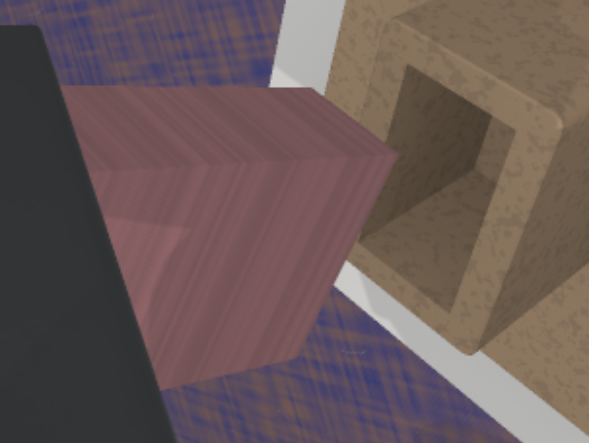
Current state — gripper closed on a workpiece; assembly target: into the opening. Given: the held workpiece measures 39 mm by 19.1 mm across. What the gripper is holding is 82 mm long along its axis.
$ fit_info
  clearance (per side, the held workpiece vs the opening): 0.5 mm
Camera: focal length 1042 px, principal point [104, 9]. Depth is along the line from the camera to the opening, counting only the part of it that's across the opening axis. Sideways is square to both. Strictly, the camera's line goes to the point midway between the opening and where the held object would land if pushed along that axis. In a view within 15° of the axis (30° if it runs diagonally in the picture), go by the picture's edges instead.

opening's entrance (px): [429, 192]
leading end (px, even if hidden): [307, 222]
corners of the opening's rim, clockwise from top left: [407, 63], [516, 130], [449, 314], [357, 242]
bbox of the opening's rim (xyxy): [357, 63, 516, 314]
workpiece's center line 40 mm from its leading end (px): [117, 244]
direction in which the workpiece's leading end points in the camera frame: [0.77, 0.05, 0.63]
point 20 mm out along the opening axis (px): [349, 242]
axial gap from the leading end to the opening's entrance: 19.1 mm
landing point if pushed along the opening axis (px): [383, 177]

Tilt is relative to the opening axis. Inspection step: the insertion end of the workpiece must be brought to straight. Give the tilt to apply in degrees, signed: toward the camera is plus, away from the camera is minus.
14°

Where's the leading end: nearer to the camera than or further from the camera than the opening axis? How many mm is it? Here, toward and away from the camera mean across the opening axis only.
further, 7.2 mm

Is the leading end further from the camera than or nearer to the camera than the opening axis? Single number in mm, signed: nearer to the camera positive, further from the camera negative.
-7.2

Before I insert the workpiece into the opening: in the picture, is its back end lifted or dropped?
Lifted

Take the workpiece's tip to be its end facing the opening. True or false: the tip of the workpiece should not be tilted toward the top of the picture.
False
